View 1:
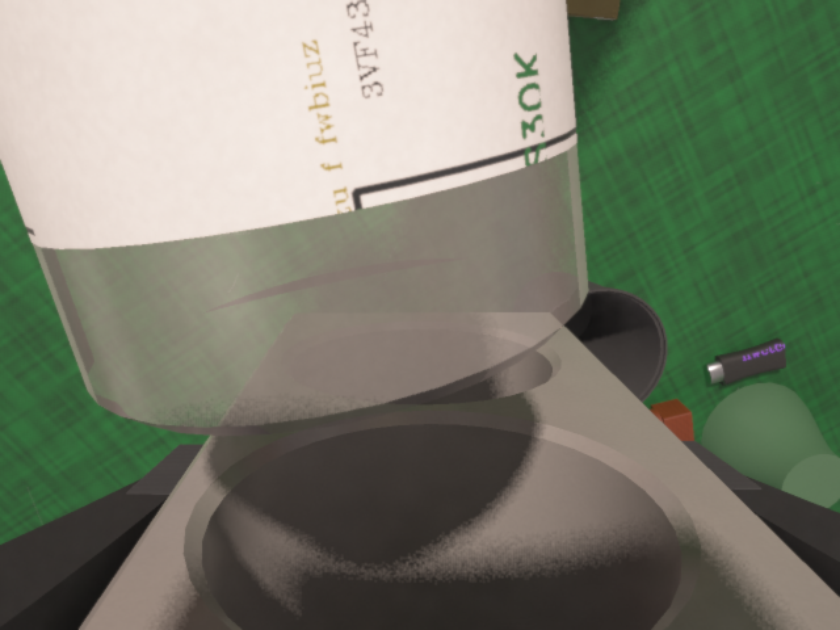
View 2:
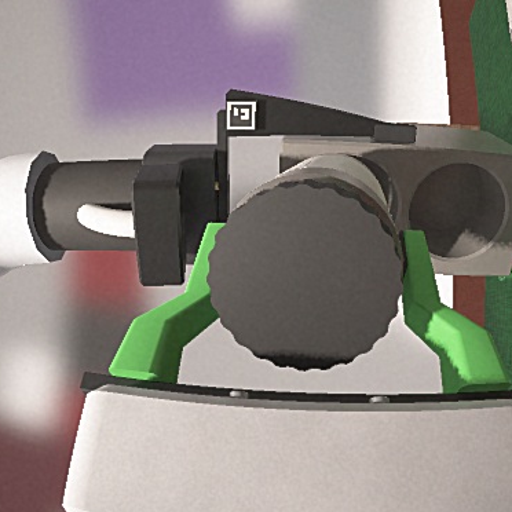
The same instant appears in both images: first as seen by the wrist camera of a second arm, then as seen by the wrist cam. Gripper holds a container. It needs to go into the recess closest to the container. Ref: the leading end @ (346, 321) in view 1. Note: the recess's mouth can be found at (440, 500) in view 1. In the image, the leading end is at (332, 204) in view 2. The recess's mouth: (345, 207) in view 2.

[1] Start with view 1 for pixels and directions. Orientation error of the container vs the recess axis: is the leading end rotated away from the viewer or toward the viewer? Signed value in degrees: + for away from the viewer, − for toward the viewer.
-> +5.3
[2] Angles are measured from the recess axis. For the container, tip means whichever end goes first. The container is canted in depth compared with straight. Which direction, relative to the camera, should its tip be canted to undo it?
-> Toward the camera
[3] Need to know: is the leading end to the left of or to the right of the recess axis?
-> left
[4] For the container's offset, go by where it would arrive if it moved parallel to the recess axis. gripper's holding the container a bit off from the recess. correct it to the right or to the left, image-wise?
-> to the right
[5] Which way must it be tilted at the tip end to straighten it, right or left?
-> left
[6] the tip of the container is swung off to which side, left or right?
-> right
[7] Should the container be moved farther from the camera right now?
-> Yes
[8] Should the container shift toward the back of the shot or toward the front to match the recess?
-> Toward the back
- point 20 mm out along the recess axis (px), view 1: (441, 367)
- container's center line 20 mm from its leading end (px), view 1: (309, 148)
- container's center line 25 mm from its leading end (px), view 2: (328, 213)
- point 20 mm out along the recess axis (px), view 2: (347, 219)
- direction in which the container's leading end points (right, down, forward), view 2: [0.09, -0.26, 0.96]
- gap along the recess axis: 28.9 mm
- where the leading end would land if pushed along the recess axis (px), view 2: (331, 188)
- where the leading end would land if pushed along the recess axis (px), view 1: (352, 539)
